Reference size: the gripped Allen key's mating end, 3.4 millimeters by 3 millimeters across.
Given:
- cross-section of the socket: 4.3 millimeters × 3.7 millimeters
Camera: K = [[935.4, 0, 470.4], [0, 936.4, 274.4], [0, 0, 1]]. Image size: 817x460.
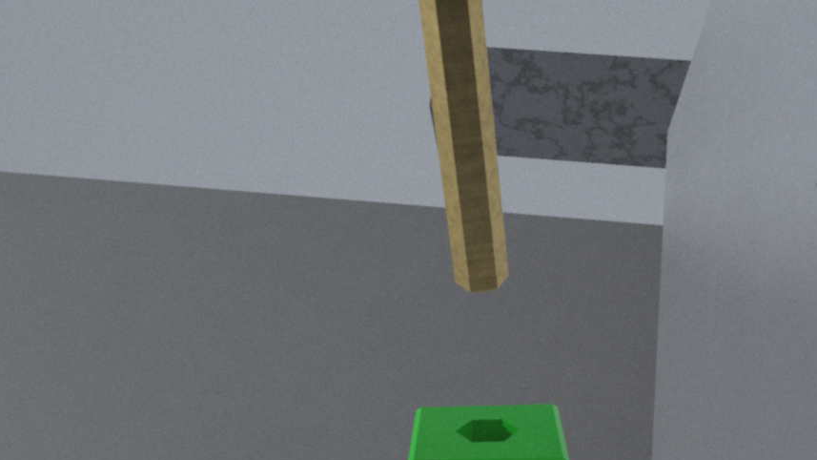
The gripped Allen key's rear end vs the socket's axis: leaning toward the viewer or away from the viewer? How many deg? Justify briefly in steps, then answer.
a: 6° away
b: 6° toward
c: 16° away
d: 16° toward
If it were straight, the gripped Allen key would be seen about 76° from end-on
It's seen about 60° from end-on
Its rear end leans 76 - 60 = 16° toward the viewer, so its tip points away from the viewer
So: d
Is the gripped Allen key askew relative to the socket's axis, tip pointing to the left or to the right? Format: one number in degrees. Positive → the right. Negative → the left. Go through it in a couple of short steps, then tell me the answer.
Tip at (482, 281)
10 mm back along its center line: (465, 134)
If it were straight, that would be at (478, 123)
The difference has a component of 12.4 px to the left
At about 16.73 px/mm, that's 12.4 / 16.73 = 0.7 mm
Its rear end leans asin(0.7 / 10) = 4° that way, so its tip points to the right
So: 4
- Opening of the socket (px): (487, 430)
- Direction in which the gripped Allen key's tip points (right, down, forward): [0.10, 0.87, 0.49]
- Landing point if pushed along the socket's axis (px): (486, 432)
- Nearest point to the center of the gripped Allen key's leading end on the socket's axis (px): (483, 280)
